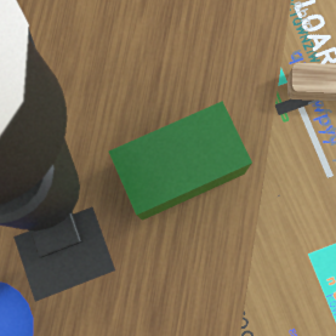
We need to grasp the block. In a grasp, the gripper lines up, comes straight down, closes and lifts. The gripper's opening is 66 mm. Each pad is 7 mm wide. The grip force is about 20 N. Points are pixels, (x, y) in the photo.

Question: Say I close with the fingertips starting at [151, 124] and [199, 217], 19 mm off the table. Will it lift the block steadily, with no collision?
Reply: Yes
